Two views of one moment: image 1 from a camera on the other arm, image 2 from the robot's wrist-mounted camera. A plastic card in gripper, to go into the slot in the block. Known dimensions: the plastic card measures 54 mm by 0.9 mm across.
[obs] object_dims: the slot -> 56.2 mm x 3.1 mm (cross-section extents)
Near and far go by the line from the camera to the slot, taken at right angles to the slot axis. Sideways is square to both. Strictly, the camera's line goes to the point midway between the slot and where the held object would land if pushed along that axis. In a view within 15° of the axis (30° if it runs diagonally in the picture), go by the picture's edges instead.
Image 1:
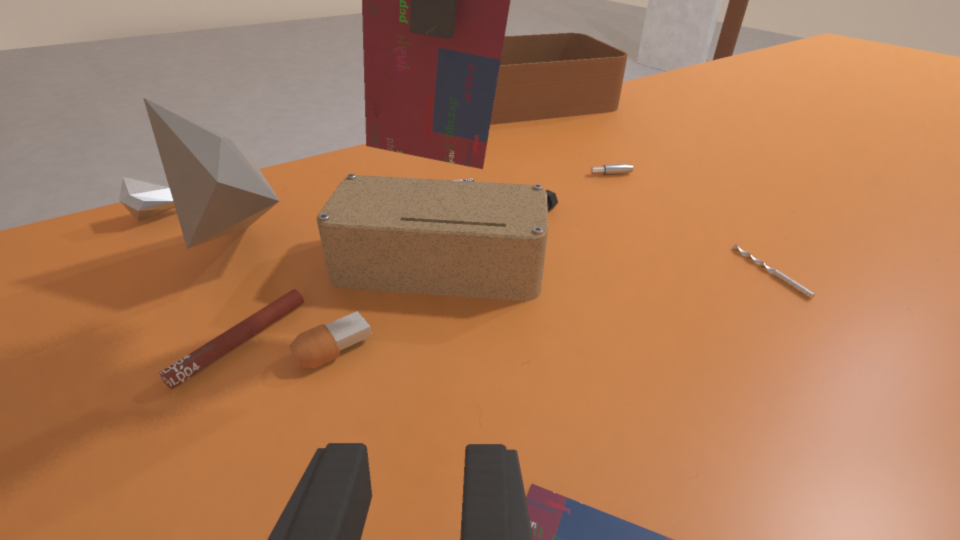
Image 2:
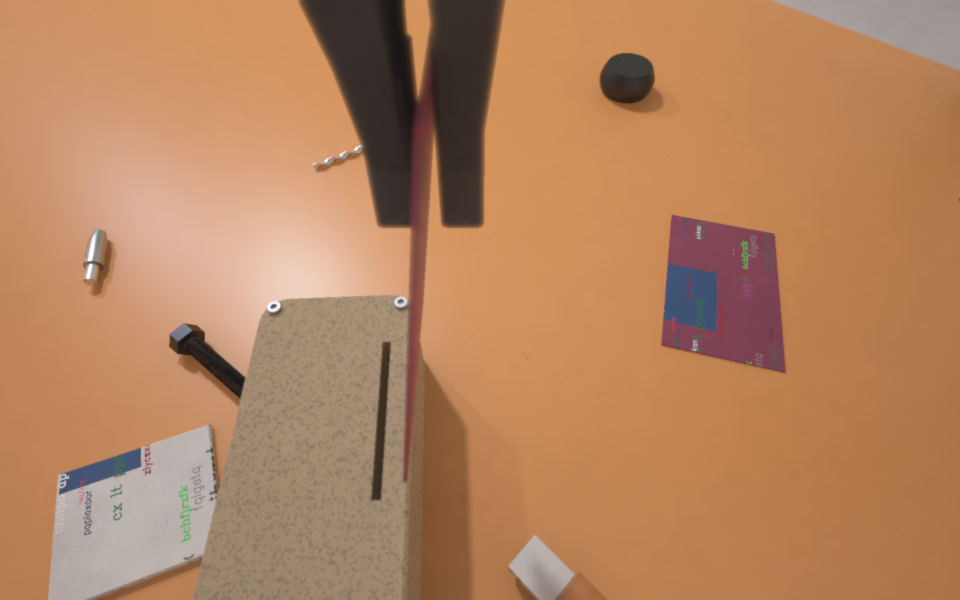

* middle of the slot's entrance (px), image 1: (452,222)
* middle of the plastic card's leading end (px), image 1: (424,157)
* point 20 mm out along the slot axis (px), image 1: (452,188)
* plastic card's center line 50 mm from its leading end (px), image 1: (431,45)
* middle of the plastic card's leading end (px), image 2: (414,381)
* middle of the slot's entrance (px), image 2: (381,413)
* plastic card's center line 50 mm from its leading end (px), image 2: (422,231)
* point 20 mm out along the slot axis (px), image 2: (371,387)
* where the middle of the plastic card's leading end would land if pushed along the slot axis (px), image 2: (428,440)
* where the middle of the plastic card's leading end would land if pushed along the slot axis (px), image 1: (428,236)
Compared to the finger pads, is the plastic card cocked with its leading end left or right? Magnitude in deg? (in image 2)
left, 7°
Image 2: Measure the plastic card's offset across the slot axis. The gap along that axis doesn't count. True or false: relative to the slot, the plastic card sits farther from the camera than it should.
False
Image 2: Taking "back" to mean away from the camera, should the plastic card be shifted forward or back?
back
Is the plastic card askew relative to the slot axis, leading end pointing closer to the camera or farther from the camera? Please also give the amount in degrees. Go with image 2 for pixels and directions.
closer, 5°
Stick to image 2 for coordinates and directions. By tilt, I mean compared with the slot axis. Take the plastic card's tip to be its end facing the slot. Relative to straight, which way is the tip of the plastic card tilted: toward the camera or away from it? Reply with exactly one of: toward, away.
toward
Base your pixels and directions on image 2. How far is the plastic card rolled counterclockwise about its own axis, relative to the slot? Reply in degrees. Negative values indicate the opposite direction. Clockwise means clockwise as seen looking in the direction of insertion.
-3
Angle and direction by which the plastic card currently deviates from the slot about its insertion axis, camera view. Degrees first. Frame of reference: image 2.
3° clockwise
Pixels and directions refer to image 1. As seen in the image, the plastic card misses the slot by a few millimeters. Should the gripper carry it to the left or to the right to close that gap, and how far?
To the right, 13 mm
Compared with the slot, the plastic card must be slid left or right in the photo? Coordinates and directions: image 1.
Right
